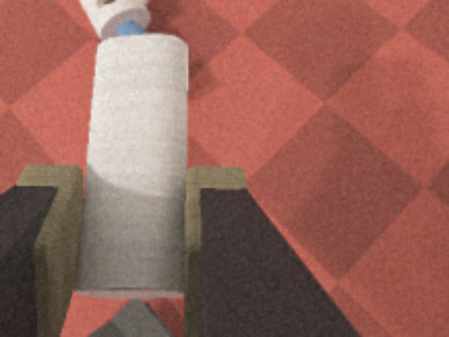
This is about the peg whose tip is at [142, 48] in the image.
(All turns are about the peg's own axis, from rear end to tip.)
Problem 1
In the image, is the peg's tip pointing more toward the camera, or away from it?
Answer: away
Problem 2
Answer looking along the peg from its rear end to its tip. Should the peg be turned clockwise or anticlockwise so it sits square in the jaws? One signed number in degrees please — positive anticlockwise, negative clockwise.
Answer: -12
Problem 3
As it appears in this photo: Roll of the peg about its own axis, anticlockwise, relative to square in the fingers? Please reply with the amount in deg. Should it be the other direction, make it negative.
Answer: 12
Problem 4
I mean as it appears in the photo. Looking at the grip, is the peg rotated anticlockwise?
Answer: yes
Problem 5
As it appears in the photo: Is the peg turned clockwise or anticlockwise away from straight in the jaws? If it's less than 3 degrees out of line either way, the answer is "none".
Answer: anticlockwise
